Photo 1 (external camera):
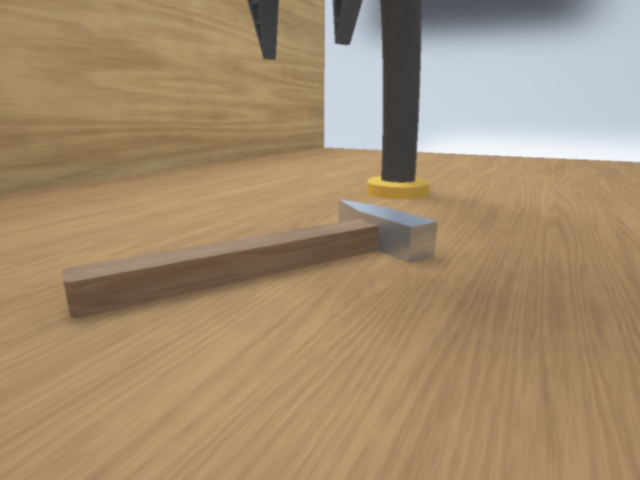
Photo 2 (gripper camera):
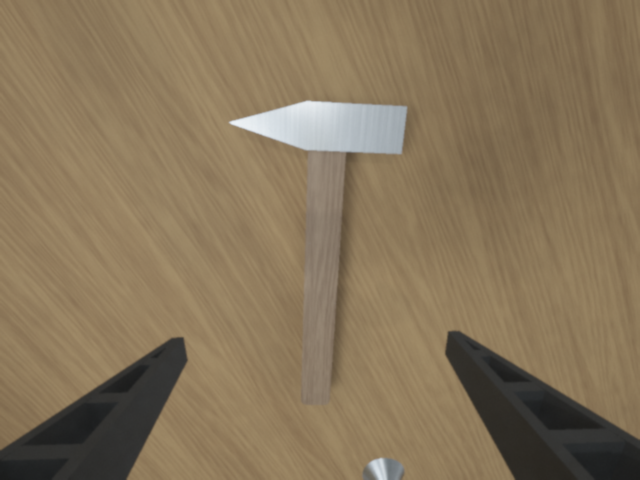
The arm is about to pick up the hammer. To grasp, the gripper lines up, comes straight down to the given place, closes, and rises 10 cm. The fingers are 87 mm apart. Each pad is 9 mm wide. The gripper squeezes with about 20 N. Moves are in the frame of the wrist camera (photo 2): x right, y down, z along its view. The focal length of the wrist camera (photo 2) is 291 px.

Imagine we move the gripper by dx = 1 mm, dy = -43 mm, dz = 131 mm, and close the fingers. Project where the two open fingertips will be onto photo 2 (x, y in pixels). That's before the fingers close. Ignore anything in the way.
[264, 230] and [375, 228]

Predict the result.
It swings in the fingers, since they grip too far from its center of mass.

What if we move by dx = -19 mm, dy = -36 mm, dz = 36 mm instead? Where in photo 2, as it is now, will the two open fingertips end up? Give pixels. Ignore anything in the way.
[180, 239] and [371, 236]

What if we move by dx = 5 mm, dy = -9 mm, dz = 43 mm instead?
[237, 297] and [417, 293]
